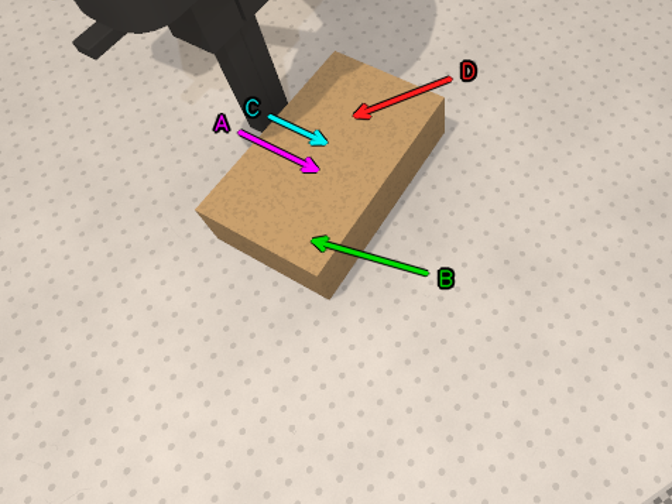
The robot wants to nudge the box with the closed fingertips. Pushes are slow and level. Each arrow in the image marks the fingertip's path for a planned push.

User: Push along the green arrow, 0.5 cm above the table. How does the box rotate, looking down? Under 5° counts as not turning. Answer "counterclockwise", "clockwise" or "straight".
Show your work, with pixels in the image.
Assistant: The push goes from [426, 273] to [314, 240].
In the image, it goes mostly left.
The center of mass is at [332, 167]. Projected to the push's height, it's at [335, 178].
The push's line passes below the center of mass.
Pushing left, below the center of mass, turns it clockwise.
Answer: clockwise
